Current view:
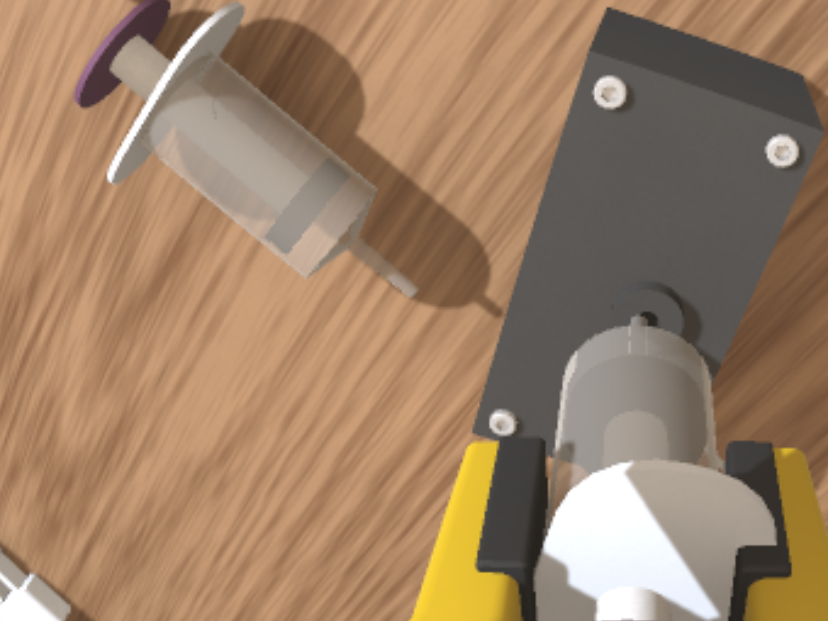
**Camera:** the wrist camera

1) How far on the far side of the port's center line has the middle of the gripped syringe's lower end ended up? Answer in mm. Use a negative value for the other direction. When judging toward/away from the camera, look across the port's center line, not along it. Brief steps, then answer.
Tip at (638, 322), port at (647, 321)
Gap along the axis ≈ 0.2 mm
Pushed straight in, it lands at (638, 321)
Its miss has a component of 0.8 px farther from the camera
Scale that way ≈ 4.82 px/mm
Offset = 0.8 / 4.82 = 0.2 mm
Answer: 0.2

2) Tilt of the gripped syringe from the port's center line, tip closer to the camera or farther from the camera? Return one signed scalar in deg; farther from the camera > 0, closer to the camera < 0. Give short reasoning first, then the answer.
If it were straight, the gripped syringe would be seen about 30° from end-on
It's seen about 32° from end-on
Its tail end leans 32 - 30 = 2° farther from the camera, so its tip points closer to the camera
Answer: -2

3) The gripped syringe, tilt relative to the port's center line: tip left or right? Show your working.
Tip at (638, 322)
50 mm back along its center line: (634, 515)
If it were straight, that would be at (619, 506)
The difference has a component of 15.5 px right
At about 7.3 px/mm, that's 15.5 / 7.3 = 2.1 mm
Its tail end leans asin(2.1 / 50) = 2° that way, so its tip points left
Answer: left

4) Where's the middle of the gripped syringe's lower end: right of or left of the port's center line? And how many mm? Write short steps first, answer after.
Tip at (638, 322), port at (647, 321)
Gap along the axis ≈ 0.2 mm
Pushed straight in, it lands at (638, 321)
Its miss has a component of 8.9 px left
Scale that way ≈ 5.58 px/mm
Offset = 8.9 / 5.58 = 1.6 mm
Answer: left, 1.6 mm

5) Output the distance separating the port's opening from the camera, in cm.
17.4 cm

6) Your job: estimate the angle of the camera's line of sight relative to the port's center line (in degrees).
30 deg

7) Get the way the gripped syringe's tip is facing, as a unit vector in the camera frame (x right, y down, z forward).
[0.00, -0.55, 0.84]

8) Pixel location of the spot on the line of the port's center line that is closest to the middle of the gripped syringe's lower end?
(647, 322)
